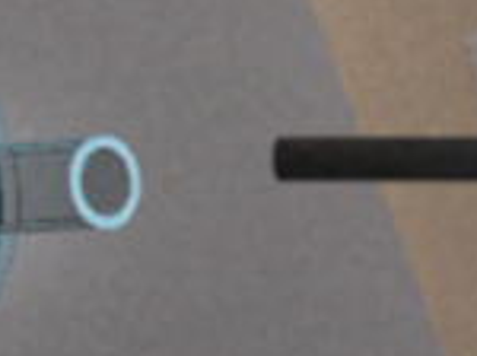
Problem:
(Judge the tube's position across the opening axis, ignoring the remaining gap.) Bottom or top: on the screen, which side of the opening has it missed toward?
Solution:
top
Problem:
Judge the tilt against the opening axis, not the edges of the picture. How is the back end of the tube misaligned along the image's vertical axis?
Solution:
Tilted down
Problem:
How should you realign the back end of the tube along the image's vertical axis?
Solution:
Tilt it up
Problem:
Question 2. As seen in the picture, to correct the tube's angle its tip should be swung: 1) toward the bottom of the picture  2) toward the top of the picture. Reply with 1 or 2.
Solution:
1
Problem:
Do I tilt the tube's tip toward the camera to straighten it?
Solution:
No.
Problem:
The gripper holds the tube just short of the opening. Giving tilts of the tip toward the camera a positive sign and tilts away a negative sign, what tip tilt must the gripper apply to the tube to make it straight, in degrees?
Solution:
-7°
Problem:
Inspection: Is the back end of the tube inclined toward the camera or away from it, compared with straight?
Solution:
The back end is inclined 7° away from the camera.
